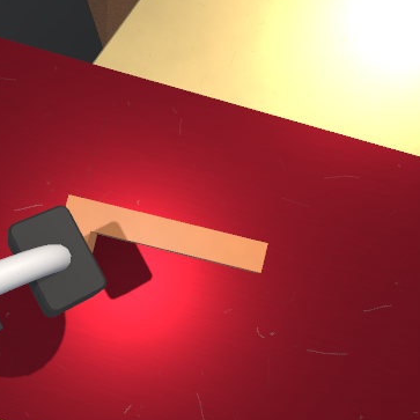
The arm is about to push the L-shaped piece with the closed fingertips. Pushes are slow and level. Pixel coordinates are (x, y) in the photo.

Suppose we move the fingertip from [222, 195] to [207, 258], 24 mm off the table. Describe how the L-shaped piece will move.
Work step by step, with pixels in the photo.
In the photo, it goes mostly down.
The center of mass is at [140, 242].
The push's line passes right of the center of mass.
Pushing down, right of the center of mass, turns it clockwise.
Answer: It slides, and turns clockwise by about 15° (seen from above).
